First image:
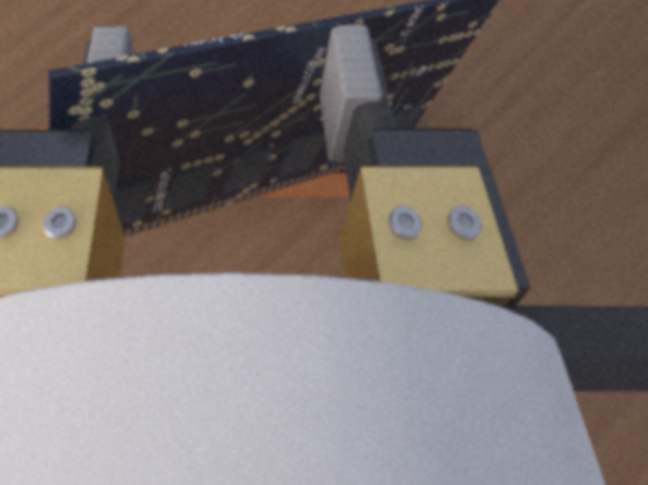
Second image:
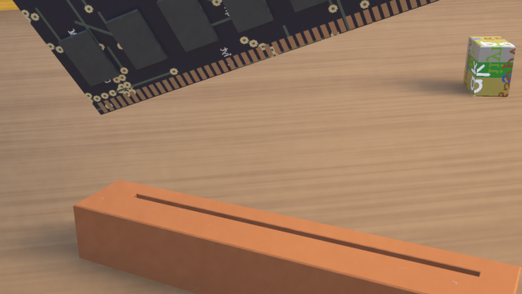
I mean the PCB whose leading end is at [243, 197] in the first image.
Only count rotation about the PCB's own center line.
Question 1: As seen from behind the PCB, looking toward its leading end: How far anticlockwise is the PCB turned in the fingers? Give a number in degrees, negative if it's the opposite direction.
22

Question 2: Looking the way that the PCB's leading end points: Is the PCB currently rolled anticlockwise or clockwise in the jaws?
Anticlockwise

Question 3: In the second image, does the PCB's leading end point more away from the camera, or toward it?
Away

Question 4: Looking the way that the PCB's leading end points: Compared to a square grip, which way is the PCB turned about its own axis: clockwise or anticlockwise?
Anticlockwise
